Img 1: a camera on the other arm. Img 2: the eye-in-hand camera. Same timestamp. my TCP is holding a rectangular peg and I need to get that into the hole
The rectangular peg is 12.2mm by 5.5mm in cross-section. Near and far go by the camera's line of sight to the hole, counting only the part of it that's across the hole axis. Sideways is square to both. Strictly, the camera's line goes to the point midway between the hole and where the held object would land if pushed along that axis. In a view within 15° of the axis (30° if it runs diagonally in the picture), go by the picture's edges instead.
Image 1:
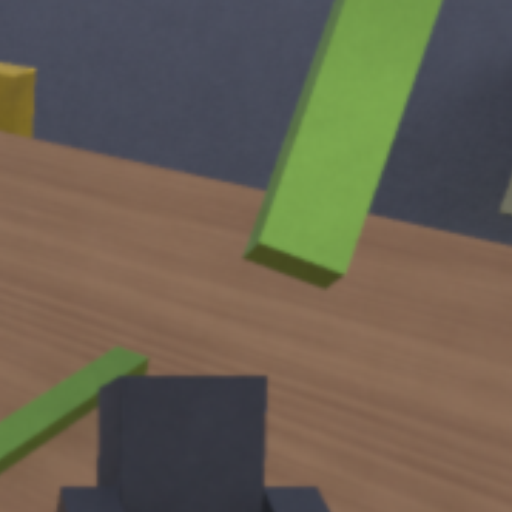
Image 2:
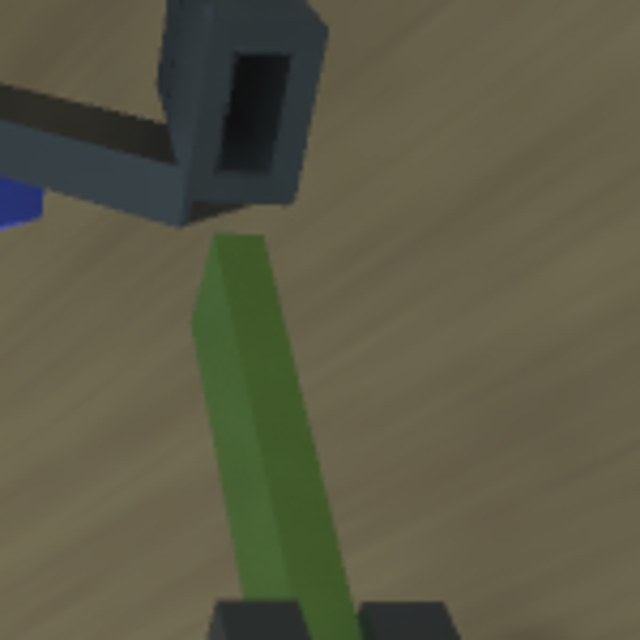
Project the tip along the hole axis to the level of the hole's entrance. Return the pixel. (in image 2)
(213, 239)
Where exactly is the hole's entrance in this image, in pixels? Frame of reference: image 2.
(254, 115)
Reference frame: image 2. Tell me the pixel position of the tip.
(225, 279)
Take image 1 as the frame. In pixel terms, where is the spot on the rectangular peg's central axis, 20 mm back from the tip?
(341, 129)
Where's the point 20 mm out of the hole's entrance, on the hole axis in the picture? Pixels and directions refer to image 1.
(183, 232)
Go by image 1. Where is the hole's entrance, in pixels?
(179, 382)
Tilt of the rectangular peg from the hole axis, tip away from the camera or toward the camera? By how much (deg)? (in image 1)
13.8° toward
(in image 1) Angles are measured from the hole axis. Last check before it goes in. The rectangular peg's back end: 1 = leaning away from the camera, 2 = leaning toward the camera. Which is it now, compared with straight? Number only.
1
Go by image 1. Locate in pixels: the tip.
(292, 266)
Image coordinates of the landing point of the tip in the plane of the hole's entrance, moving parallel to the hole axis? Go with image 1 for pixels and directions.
(289, 380)
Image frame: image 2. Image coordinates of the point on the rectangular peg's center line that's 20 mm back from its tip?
(252, 404)
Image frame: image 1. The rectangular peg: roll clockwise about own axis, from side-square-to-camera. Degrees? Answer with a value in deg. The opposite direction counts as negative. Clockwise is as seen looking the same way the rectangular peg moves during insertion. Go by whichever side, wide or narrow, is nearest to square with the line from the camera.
-16.7
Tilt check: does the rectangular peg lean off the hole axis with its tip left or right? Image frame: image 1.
Left
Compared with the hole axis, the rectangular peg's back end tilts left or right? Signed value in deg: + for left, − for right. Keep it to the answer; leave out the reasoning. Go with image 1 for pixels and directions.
-16.7
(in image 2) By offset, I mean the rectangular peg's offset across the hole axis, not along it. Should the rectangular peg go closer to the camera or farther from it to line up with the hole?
Closer
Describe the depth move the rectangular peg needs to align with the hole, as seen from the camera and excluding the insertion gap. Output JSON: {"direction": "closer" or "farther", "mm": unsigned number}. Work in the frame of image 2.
{"direction": "closer", "mm": 11}
